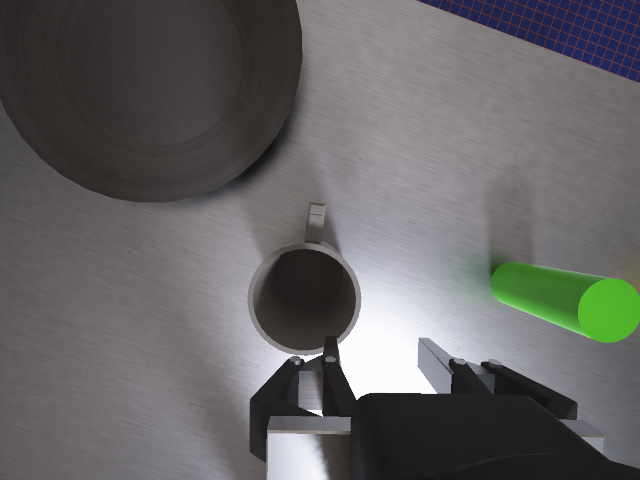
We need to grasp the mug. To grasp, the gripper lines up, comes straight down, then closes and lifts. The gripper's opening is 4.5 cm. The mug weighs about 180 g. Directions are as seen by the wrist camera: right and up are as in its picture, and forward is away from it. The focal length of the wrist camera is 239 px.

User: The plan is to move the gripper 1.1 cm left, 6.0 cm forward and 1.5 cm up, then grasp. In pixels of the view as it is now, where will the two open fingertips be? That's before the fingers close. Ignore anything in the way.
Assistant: (317, 297) and (373, 298)

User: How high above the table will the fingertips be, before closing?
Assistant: 4.2 cm

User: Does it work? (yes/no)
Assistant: yes

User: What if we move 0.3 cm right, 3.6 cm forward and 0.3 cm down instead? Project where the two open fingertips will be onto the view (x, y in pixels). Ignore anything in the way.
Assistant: (337, 330) and (401, 332)

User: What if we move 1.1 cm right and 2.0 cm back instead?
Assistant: (363, 371) and (460, 372)

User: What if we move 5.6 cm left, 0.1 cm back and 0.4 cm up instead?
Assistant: (232, 345) and (315, 346)

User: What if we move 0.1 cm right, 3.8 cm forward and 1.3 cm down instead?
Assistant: (333, 343) and (397, 344)

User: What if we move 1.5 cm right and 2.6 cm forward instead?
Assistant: (356, 332) and (424, 333)

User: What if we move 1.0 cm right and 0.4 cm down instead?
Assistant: (354, 358) and (436, 359)

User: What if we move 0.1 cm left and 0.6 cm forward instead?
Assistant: (333, 345) and (411, 346)
